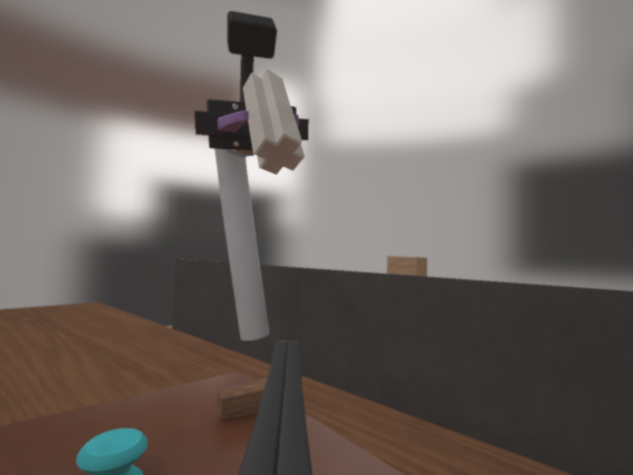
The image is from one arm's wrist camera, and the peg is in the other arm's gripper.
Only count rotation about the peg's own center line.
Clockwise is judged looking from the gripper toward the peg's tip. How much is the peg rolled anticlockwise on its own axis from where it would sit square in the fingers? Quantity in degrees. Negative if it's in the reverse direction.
25
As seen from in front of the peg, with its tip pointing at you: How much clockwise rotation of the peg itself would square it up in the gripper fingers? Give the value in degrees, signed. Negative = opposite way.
-25
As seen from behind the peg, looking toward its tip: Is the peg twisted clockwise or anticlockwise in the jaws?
anticlockwise
